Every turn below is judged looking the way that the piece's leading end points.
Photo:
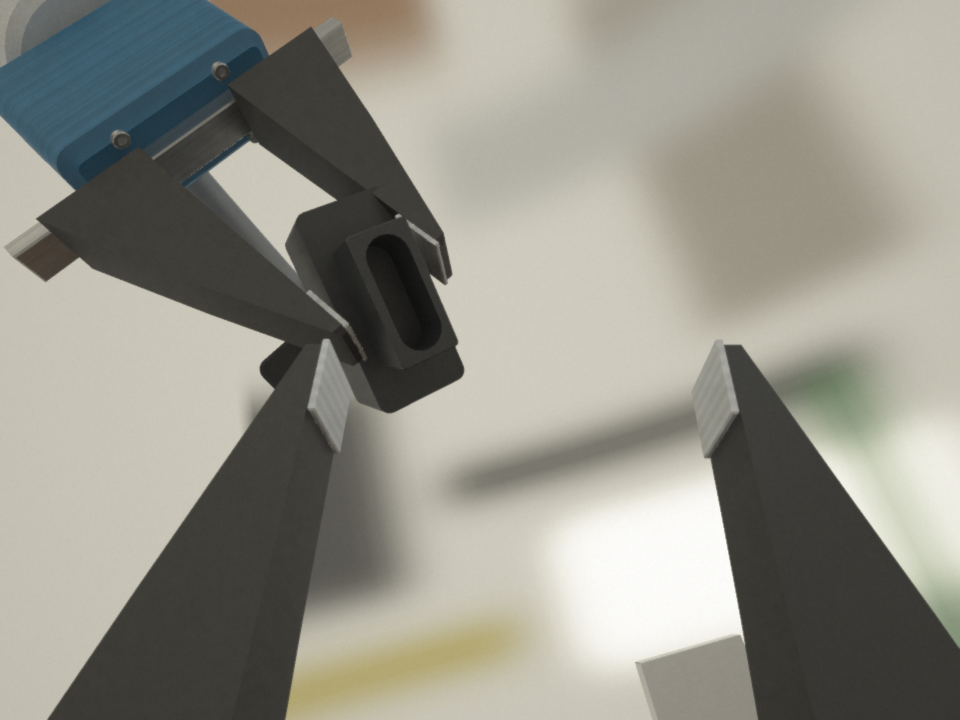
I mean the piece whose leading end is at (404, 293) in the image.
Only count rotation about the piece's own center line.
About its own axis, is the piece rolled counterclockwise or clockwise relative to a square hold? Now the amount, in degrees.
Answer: counterclockwise, 18 deg
